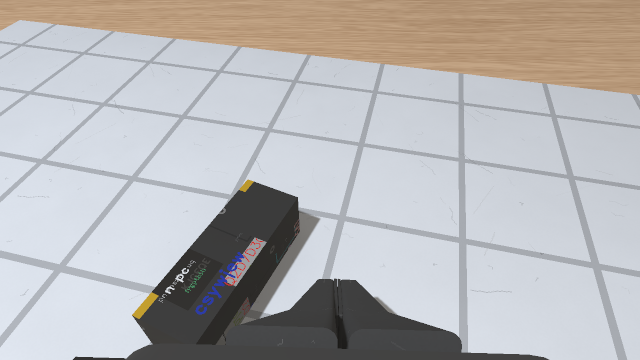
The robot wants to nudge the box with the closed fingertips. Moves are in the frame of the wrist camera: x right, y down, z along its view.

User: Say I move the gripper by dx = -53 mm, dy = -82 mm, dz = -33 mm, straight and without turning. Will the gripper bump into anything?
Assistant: No.
